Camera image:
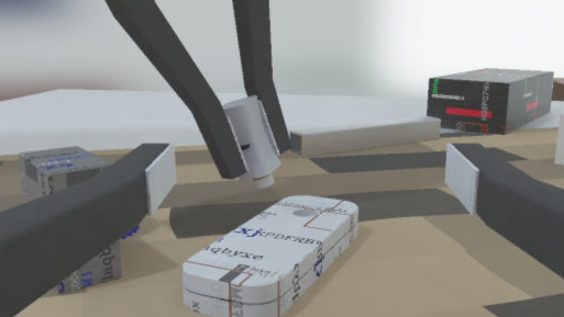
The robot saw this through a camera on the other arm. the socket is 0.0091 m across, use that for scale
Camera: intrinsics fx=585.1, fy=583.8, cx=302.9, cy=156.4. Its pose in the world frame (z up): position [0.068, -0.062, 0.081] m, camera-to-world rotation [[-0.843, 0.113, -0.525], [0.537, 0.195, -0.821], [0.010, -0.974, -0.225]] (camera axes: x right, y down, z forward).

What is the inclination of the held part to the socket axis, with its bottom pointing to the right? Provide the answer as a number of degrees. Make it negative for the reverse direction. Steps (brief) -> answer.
Bottom at [265, 184]
30 mm back along its center line: [240, 116]
If it were straight, that would be at [264, 112]
The difference has a component of 24.5 px to the left
At about 2.54 px/mm, that's 24.5 / 2.54 = 9.6 mm
Its rear end leans asin(9.6 / 30) = 19° that way, so its bottom points to the right
=> 19
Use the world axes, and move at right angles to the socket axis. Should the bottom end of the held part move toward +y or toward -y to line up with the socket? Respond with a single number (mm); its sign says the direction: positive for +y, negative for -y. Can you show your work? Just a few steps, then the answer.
Move to the right ≈ 15.6 mm, along [-0.86, 0.51, 0.00]
Move further from the camera ≈ -22.5 mm, along [-0.51, -0.86, 0.00]
y: 15.6 × 0.51 + -22.5 × -0.86 = 27.3 mm
=> 27.3
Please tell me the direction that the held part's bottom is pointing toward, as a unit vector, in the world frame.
[-0.30, 0.13, -0.95]
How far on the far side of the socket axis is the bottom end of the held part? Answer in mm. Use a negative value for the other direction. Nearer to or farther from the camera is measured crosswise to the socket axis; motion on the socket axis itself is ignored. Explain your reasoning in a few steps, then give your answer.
Bottom at [265, 184], socket at [305, 212]
Gap along the axis ≈ 4.3 mm
Pushed straight in, it lands at [265, 195]
Its miss has a component of 17.4 px further from the camera
Scale that way ≈ 0.77 px/mm
Offset = 17.4 / 0.77 = 22.6 mm
=> 22.6
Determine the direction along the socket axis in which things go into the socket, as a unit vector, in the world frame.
[0.00, 0.00, -1.00]
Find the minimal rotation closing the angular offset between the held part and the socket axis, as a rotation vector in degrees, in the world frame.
[-7, -18, 0]
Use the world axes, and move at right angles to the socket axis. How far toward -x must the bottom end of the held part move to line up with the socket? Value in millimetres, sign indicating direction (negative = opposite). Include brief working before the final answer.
Move to the right ≈ 15.6 mm, along [-0.86, 0.51, 0.00]
Move further from the camera ≈ -22.5 mm, along [-0.51, -0.86, 0.00]
x: 15.6 × -0.86 + -22.5 × -0.51 = -1.9 mm
=> 1.9
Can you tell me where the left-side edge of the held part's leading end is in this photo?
[255, 187]
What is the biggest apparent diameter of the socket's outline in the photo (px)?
24 px
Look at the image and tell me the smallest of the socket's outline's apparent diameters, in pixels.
8 px
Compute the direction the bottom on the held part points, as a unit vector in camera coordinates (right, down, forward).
[0.31, 0.91, 0.27]
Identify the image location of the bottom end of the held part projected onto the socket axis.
[305, 201]
